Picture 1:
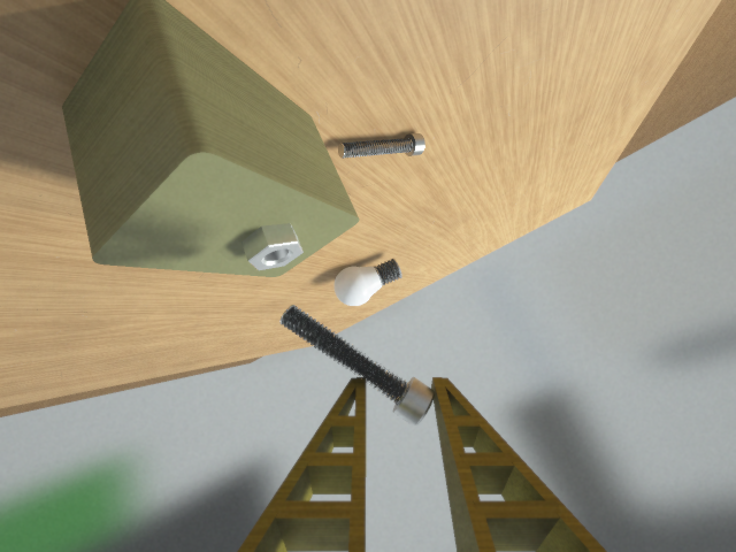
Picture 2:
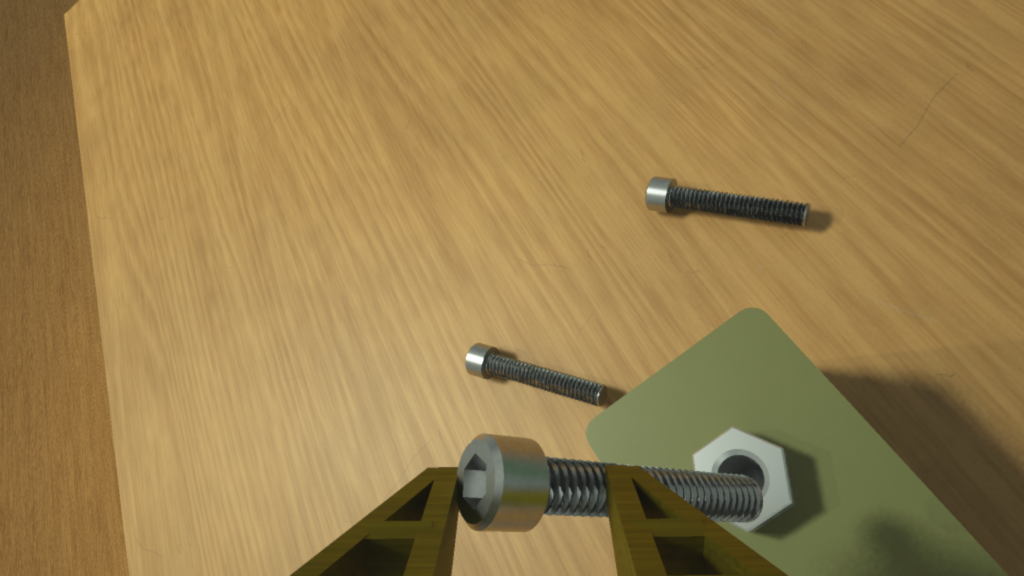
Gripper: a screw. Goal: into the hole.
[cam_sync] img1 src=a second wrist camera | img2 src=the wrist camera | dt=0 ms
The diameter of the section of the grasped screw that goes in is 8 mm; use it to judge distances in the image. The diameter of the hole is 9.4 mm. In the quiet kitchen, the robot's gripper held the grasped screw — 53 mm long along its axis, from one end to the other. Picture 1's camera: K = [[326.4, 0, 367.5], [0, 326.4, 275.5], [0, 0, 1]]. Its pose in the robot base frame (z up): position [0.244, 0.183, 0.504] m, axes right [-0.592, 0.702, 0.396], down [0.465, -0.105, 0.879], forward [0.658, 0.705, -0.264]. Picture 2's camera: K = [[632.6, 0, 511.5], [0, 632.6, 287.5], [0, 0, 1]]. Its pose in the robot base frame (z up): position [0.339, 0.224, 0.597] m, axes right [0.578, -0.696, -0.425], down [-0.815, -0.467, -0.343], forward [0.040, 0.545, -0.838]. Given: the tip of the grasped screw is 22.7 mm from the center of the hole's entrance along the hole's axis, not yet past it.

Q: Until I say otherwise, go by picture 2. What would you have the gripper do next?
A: Swing the screw's tail end 33° to the right, pivoting on its tip. Move the screw 2.8 mm to the left and 5.7 mm toward the top of the picture. Then slide it straight in.
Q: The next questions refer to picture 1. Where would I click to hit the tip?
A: (286, 313)
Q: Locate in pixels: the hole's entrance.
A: (277, 257)
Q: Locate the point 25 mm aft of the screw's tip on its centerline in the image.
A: (349, 356)
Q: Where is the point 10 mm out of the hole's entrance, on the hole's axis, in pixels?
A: (286, 281)
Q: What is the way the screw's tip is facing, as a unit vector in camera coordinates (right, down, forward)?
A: [-0.83, -0.53, 0.15]
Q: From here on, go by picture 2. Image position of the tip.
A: (745, 498)
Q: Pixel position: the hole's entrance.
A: (739, 477)
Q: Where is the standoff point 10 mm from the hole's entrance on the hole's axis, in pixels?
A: (733, 472)
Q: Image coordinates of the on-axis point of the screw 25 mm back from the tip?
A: (635, 491)
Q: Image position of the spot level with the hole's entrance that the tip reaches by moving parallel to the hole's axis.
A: (758, 505)
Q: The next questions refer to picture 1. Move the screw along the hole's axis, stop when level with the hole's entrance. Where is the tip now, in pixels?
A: (265, 254)
